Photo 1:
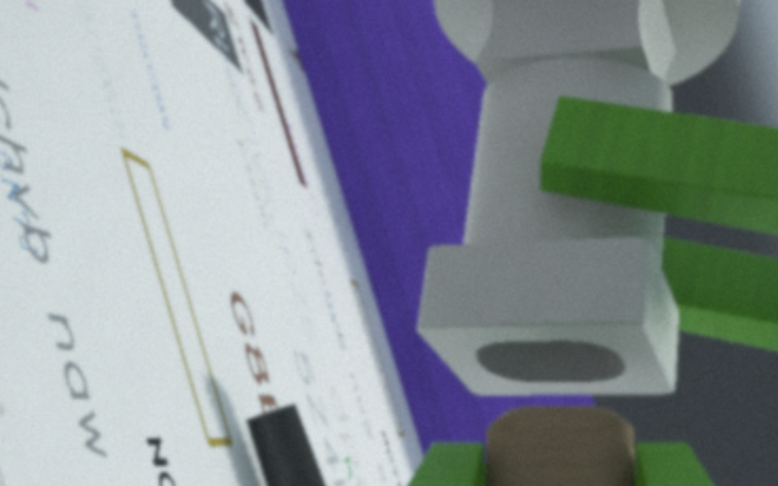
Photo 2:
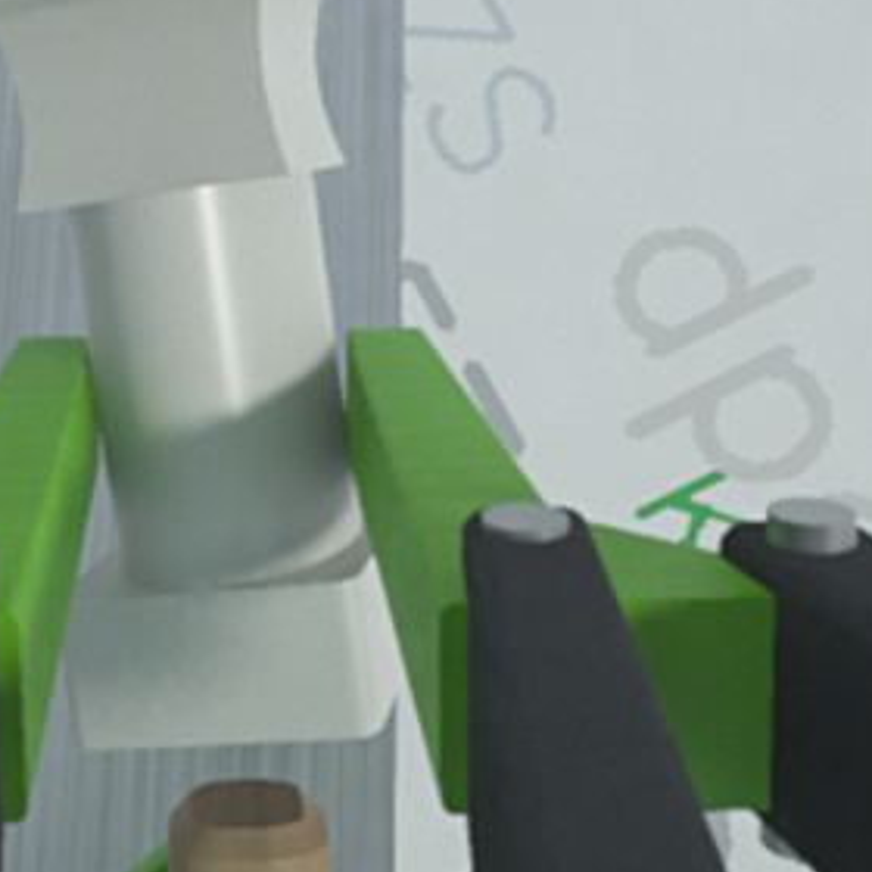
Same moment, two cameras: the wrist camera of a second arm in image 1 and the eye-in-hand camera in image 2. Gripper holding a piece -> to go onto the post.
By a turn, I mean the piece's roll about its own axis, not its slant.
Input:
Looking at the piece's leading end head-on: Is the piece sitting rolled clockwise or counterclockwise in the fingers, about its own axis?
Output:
Counterclockwise

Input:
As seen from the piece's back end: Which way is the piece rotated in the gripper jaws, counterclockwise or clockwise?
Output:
Clockwise

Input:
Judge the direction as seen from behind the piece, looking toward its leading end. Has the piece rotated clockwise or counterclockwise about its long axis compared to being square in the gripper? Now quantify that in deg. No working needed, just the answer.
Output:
Clockwise, 14.1°
